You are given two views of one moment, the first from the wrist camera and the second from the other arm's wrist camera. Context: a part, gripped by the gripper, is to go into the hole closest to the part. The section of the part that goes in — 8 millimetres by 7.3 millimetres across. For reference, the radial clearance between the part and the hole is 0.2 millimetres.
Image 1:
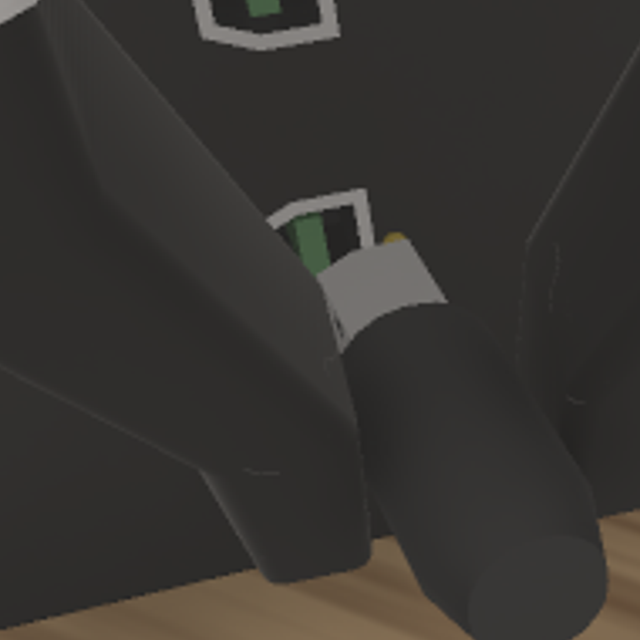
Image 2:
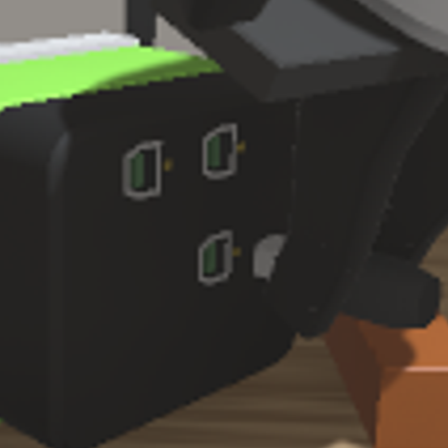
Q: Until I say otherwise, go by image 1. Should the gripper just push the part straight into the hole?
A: Not yet. Tilt the part's rear end 4° to the left, pivoting on its tip. Move the part 2.8 mm to the left and 2.5 mm away from the viewer. Then guide it straight in.
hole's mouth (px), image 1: (316, 258)
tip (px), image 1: (367, 294)
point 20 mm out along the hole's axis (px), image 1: (368, 398)
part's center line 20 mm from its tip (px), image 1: (451, 443)
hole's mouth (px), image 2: (214, 258)
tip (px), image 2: (263, 256)
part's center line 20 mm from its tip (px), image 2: (349, 280)
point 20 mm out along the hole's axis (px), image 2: (290, 284)
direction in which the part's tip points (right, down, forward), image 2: [-0.76, -0.20, 0.62]
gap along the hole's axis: 11.1 mm
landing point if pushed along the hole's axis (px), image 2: (222, 243)
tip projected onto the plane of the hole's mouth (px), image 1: (337, 221)
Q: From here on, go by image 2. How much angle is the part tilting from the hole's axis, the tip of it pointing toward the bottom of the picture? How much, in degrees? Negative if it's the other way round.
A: 2
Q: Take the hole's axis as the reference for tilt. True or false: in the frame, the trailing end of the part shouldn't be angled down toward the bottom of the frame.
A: False
